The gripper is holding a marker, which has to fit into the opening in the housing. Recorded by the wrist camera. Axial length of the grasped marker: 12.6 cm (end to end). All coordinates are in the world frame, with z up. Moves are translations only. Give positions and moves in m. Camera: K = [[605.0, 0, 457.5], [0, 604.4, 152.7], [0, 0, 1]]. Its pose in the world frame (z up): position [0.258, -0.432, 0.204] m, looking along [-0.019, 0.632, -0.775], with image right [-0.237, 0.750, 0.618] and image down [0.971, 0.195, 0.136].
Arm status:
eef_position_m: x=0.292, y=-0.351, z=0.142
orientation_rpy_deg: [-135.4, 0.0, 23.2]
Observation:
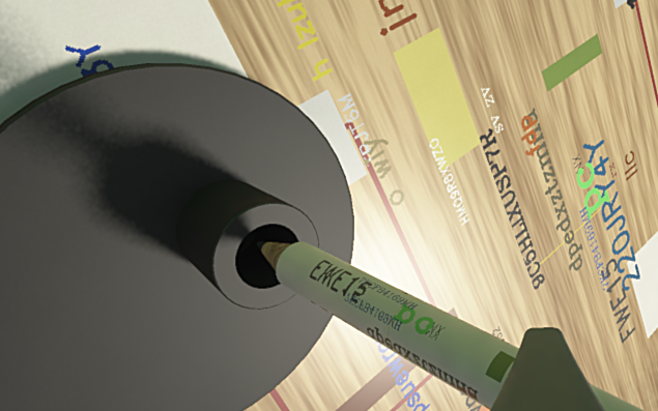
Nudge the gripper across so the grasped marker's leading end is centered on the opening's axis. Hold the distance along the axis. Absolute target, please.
x=0.295, y=-0.347, z=0.142
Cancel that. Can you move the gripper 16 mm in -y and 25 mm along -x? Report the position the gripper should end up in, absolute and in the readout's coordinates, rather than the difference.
x=0.267, y=-0.367, z=0.142
